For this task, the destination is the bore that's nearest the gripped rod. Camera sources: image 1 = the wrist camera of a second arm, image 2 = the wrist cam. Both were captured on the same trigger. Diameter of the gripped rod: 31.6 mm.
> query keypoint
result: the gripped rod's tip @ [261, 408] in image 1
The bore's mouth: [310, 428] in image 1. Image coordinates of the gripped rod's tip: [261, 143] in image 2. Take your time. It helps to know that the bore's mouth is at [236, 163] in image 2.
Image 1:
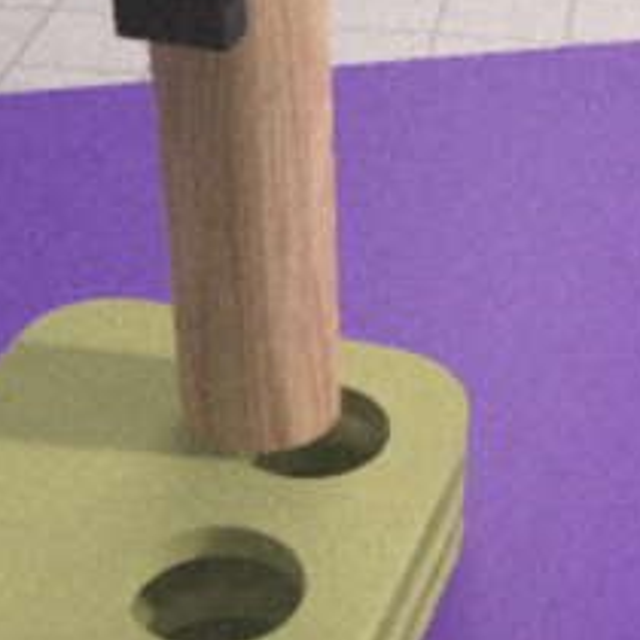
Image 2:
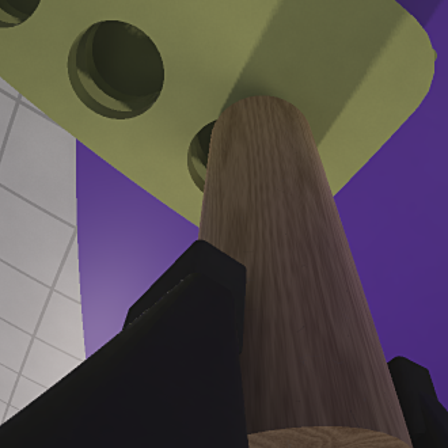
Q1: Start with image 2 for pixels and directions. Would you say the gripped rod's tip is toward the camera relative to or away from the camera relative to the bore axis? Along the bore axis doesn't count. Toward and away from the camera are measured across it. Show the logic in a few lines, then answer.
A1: Image 2: tip at [261, 143], bore at [236, 163]
Image 1: tip at [261, 408], bore at [310, 428]
Let g be the gap along the axis, d the offset away from image 2's camera, and s the offset to the right in image 2
s ≈ 7.0 mm
In image 2 it looks -7.3 mm out along the axis: 0.45 g + 0.89 d - 0.04 s = -7.3
In image 1 it looks 4.2 mm out along the axis: 0.8 g + 0.11 d + 0.59 s = 4.2
Solving: g = 1.3 mm, d = -8.5 mm
Answer: Toward
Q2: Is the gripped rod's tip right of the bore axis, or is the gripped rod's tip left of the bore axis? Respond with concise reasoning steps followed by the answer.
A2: Tip at [261, 143], bore at [236, 163]
Gap along the axis ≈ 1.3 mm
Pushed straight in, it lands at [261, 141]
Its miss has a component of 22.3 px right
Scale that way ≈ 3.19 px/mm
Offset = 22.3 / 3.19 = 7.0 mm
Answer: Right
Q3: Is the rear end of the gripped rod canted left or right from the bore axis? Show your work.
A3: Tip at [261, 143]
50 mm back along its center line: [270, 237]
If it were straight, that would be at [254, 236]
The difference has a component of 16.2 px right
At about 4.56 px/mm, that's 16.2 / 4.56 = 3.6 mm
Its rear end leans asin(3.6 / 50) = 4° that way, so its tip points left
Answer: Right
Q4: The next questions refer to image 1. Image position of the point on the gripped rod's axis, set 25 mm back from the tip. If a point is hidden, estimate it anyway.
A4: [254, 297]
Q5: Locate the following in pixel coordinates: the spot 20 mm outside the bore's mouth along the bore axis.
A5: [308, 344]
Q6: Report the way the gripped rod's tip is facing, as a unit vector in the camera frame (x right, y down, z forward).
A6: [0.02, 0.84, 0.55]
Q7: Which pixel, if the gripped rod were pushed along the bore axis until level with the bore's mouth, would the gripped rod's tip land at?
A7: [261, 413]
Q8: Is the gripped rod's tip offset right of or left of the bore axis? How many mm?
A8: 9.5 mm left
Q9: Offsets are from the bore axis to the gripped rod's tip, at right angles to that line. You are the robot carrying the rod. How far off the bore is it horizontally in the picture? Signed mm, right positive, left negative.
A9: -9.5 mm
